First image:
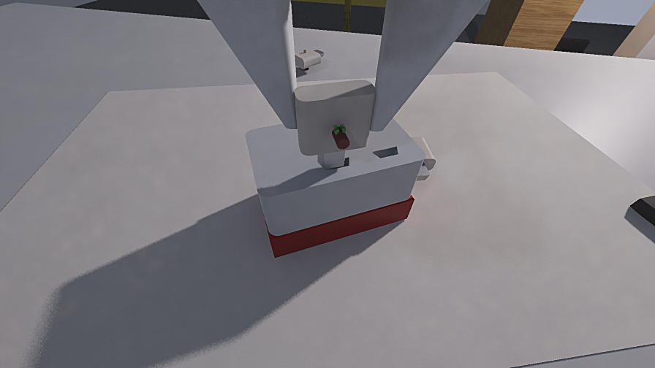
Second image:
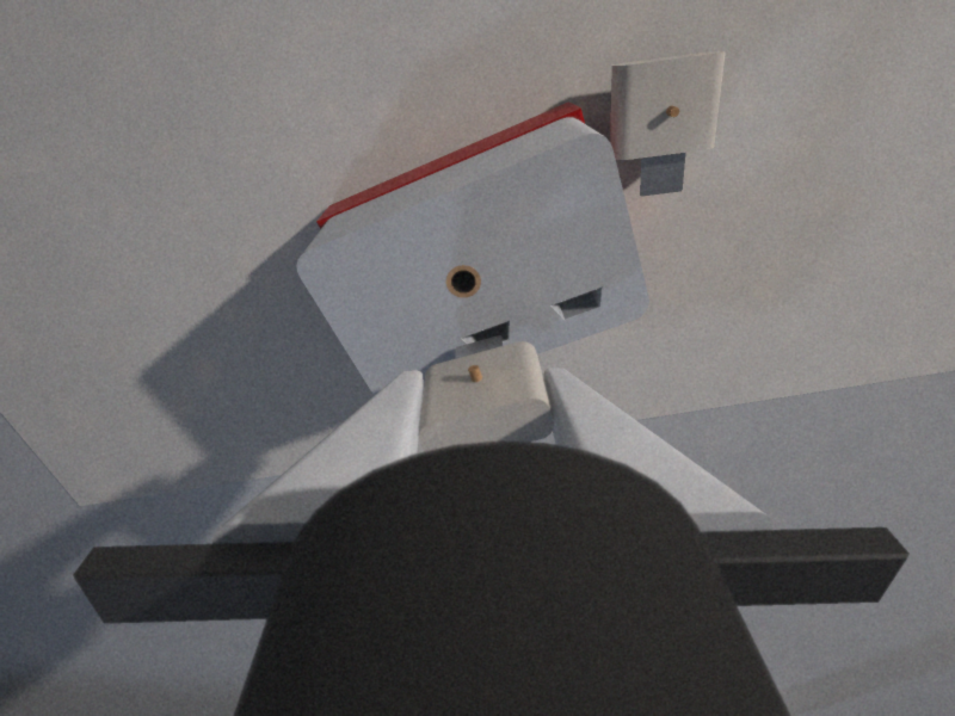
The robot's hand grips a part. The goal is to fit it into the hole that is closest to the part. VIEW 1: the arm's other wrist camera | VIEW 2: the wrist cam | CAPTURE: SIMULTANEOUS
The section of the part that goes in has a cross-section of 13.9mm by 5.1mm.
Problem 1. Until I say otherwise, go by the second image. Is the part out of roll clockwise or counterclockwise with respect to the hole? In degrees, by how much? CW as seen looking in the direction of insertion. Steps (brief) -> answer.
Across its tip, its midline runs from (460, 353) to (501, 342)
Matched to the hole, that would run from (460, 354) to (501, 340)
So it's rolled about 5° clockwise
=> 5 degrees clockwise
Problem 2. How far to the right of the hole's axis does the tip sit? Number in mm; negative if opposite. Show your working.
Tip at (480, 347), hole at (488, 337)
Gap along the axis ≈ 1.7 mm
Pushed straight in, it lands at (480, 344)
Its miss has a component of 8.4 px left
Scale that way ≈ 3.38 px/mm
Offset = 8.4 / 3.38 = 2.5 mm
=> -2.5
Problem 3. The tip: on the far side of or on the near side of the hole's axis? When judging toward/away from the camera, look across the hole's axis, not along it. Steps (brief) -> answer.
The second image: tip at (480, 347), hole at (488, 337)
The first image: tip at (332, 164), hole at (337, 163)
Let g be the gap along the axis, d the offset away from the second image's camera, and s the offset to the right in the second image
s ≈ -2.5 mm
In the second image it looks 2.7 mm out along the axis: 0.49 g + 0.87 d + 0.01 s = 2.7
In the first image it looks -0.3 mm out along the axis: 0.74 g - 0.67 d + 0.06 s = -0.3
Solving: g = 1.7 mm, d = 2.1 mm
=> Far side
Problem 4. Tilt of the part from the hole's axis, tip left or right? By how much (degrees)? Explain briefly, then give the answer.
Tip at (480, 347)
30 mm back along its center line: (484, 409)
If it were straight, that would be at (484, 409)
The difference has a component of 0.0 px right
At about 4.1 px/mm, that's 0.0 / 4.1 = 0.0 mm
Its rear end leans asin(0.0 / 30) = 0° that way
=> 0 degrees
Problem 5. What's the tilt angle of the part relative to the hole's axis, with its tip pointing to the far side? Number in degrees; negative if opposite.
0
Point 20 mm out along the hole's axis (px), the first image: (339, 130)
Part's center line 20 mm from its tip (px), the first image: (333, 130)
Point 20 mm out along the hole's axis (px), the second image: (492, 375)
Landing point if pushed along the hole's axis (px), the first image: (332, 166)
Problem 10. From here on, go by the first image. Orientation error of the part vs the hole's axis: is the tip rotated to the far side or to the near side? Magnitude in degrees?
0 degrees
